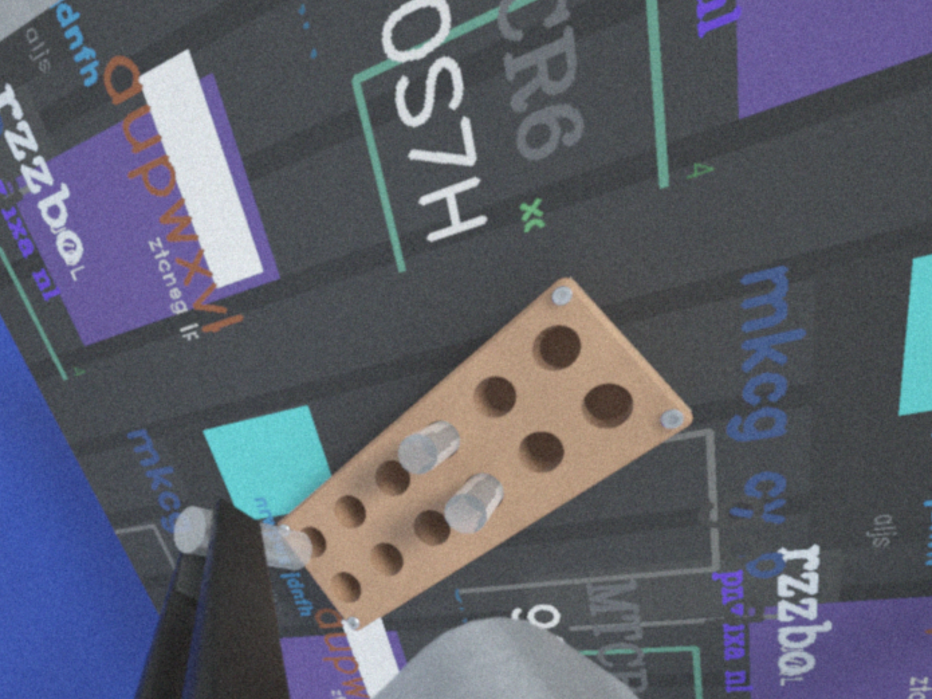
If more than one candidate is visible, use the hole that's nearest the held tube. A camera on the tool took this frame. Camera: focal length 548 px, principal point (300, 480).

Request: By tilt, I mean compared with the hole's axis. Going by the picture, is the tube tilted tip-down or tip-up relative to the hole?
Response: tip-down
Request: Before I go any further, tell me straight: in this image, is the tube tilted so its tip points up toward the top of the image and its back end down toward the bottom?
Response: No
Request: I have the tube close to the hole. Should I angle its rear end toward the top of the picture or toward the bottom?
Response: Bottom
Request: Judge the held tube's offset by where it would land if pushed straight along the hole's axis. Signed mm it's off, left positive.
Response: 2.1 mm
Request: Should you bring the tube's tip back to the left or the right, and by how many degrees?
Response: The left, 12°
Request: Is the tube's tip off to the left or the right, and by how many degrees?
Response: The right, 12°
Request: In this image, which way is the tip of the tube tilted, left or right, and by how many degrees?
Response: Right, 12 degrees
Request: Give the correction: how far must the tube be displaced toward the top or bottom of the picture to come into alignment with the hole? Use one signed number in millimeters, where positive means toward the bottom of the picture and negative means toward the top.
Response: -3.4 mm
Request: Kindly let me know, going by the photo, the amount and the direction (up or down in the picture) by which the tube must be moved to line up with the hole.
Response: Up, 3.4 mm
